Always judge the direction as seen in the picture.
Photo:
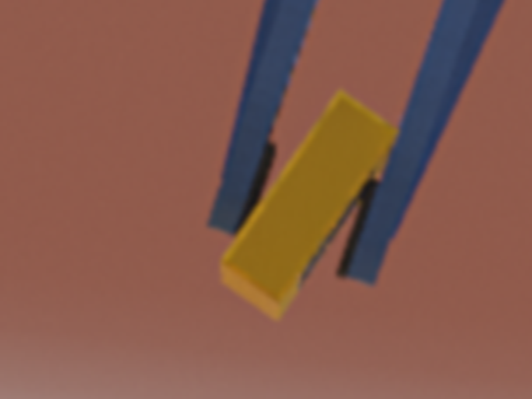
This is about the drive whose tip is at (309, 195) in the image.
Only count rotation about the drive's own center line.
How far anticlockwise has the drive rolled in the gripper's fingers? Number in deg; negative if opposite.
-15
